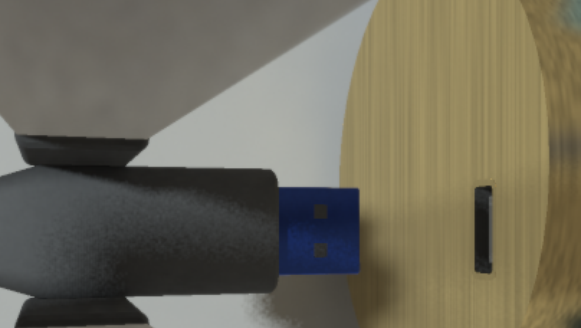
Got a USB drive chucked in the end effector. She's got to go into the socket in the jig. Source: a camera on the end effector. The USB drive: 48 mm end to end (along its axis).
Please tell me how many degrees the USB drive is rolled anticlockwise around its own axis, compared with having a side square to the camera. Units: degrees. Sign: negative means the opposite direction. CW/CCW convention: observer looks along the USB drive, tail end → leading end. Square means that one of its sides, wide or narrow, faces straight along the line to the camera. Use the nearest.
0
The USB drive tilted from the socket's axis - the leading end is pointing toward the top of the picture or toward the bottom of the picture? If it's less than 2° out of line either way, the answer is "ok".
ok
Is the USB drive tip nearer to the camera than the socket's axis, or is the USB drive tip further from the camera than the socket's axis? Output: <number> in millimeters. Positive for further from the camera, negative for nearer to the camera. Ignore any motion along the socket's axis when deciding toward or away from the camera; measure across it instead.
+3.1
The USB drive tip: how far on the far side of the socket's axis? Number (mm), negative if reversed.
+3.1
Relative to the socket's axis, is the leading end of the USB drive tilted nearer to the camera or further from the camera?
nearer
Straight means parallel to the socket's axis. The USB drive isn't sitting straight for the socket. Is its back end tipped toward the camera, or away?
Away
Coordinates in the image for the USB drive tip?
x=355, y=230
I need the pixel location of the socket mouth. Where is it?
x=483, y=229
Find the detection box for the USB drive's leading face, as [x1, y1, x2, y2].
[350, 187, 360, 273]
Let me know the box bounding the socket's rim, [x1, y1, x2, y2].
[474, 185, 492, 274]
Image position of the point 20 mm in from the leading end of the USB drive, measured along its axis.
x=214, y=231
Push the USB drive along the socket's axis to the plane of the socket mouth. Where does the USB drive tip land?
x=472, y=230
